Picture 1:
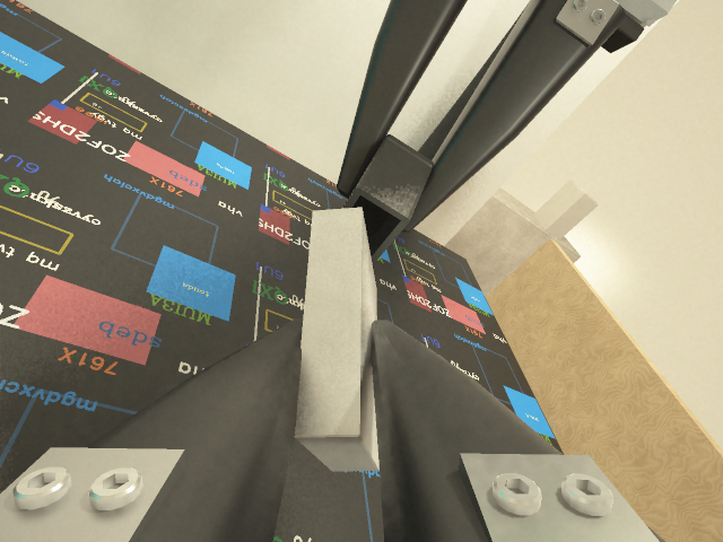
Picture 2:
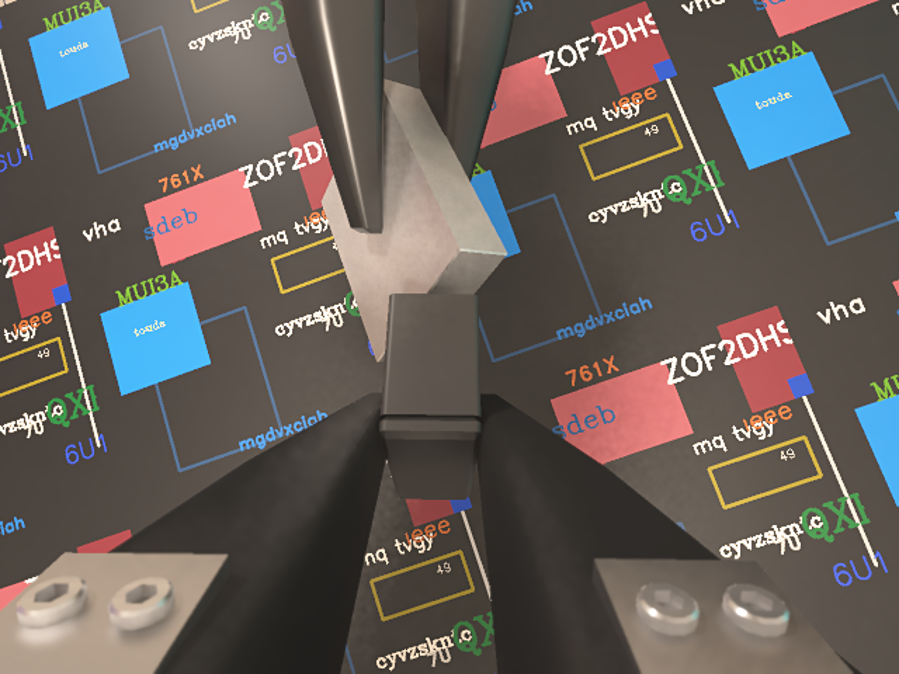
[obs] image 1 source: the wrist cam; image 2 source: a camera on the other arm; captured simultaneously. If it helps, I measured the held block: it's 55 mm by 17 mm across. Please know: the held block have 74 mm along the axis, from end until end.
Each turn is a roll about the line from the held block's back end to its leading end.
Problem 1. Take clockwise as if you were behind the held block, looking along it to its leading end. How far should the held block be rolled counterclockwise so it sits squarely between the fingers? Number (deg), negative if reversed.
-8.4
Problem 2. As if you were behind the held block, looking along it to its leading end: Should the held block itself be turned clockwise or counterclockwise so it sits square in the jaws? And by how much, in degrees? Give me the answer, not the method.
Clockwise, 8.4 degrees
